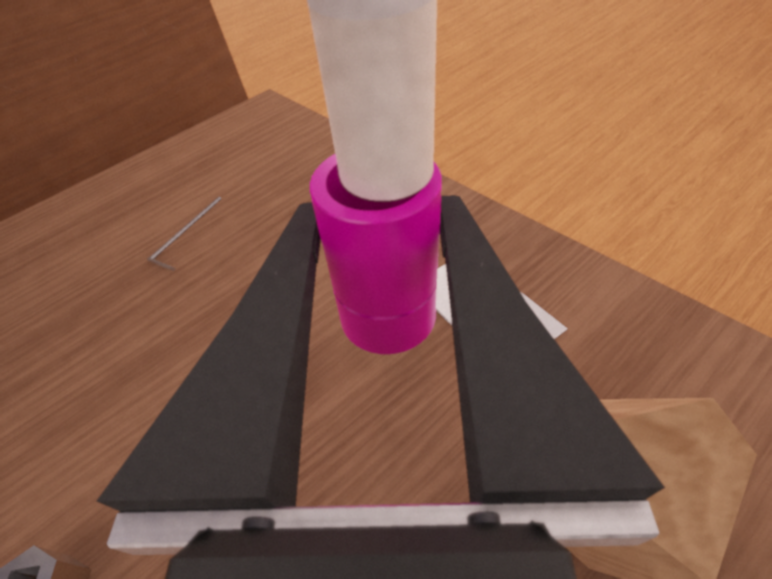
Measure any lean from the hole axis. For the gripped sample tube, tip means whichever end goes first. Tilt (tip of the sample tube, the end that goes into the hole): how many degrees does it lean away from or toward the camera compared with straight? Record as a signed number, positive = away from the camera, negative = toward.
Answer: 2°

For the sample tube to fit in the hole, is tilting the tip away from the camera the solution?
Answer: No

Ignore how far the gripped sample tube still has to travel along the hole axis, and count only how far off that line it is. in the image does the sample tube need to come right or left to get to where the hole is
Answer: left

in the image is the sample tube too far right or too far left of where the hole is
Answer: too far right

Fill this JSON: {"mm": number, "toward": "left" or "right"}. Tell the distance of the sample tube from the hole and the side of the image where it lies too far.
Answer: {"mm": 3.1, "toward": "right"}
